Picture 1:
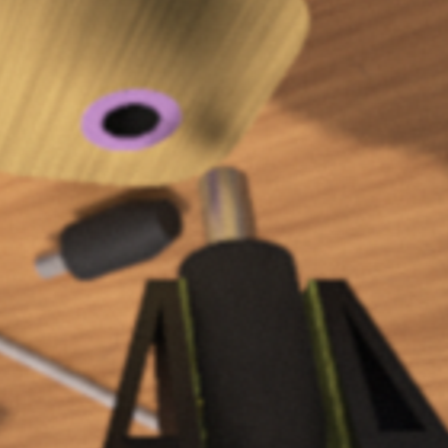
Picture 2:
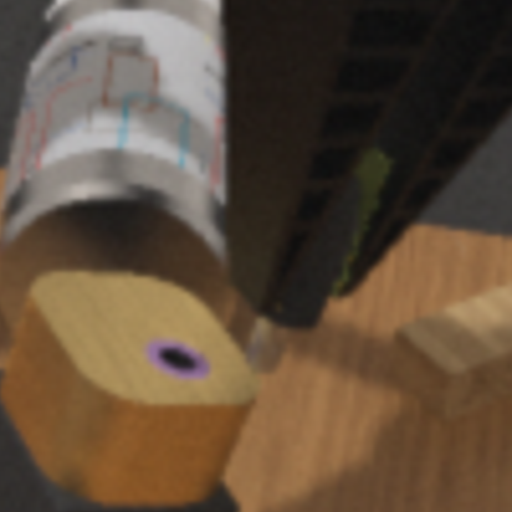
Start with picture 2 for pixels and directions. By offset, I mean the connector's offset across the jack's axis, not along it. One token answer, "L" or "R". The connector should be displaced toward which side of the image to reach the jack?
L
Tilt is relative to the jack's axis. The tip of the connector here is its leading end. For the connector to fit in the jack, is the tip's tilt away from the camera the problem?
Yes
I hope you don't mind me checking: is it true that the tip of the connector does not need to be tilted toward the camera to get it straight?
No
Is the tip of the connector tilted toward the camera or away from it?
away
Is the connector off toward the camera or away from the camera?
away from the camera
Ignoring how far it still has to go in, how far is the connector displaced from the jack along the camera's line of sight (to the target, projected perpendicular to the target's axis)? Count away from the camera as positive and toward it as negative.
+4 mm
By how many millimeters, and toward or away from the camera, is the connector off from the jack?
4 mm away from the camera.
